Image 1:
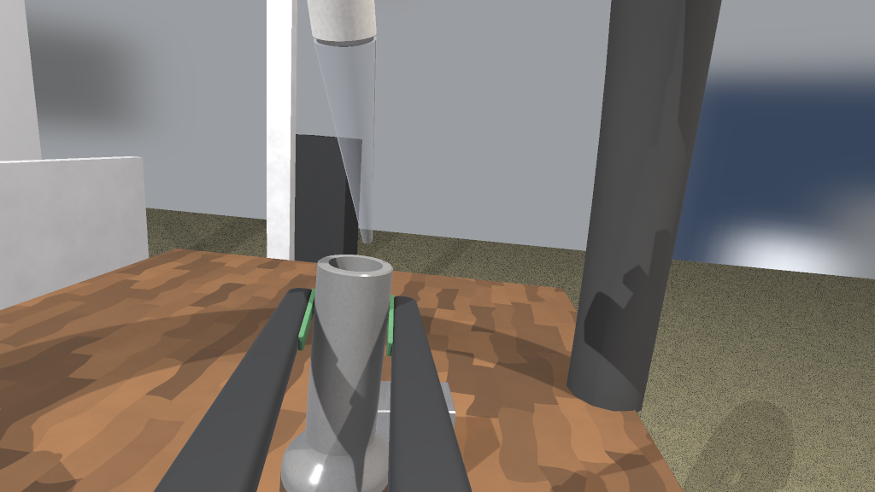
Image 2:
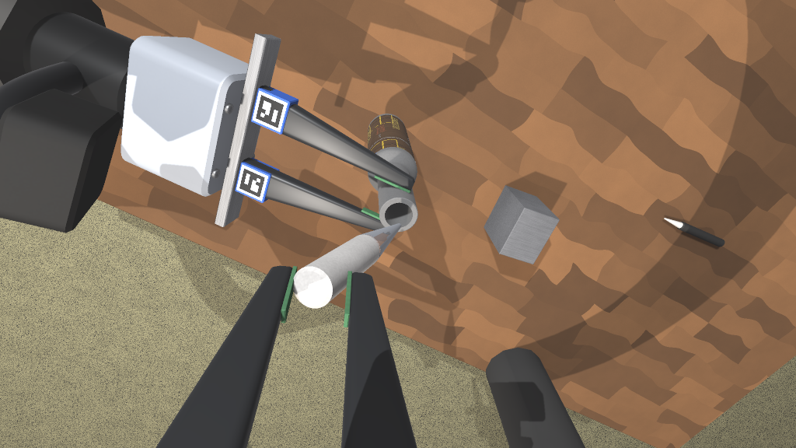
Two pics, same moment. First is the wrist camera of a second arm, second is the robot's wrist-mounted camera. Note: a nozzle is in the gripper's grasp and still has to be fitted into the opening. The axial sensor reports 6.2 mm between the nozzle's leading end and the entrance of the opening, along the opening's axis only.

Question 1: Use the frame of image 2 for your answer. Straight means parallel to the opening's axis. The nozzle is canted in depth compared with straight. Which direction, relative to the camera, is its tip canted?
Away from the camera

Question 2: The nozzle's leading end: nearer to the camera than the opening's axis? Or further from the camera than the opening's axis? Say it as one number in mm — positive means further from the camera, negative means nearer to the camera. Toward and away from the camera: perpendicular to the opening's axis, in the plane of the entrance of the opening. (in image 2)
+2

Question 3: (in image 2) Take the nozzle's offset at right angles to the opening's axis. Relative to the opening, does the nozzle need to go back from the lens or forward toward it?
Forward toward the lens, 2 mm.
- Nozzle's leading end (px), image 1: (367, 240)
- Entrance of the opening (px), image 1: (356, 263)
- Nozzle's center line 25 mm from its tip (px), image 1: (357, 150)
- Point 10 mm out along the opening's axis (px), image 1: (359, 225)
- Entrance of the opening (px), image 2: (398, 215)
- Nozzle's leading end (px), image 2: (399, 225)
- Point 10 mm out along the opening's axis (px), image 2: (400, 225)
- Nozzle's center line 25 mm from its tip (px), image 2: (383, 236)
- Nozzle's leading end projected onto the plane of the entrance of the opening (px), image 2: (398, 219)
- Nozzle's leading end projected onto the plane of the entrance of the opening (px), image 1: (365, 264)

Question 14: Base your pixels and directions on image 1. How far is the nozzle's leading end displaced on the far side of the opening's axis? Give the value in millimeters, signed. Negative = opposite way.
+1
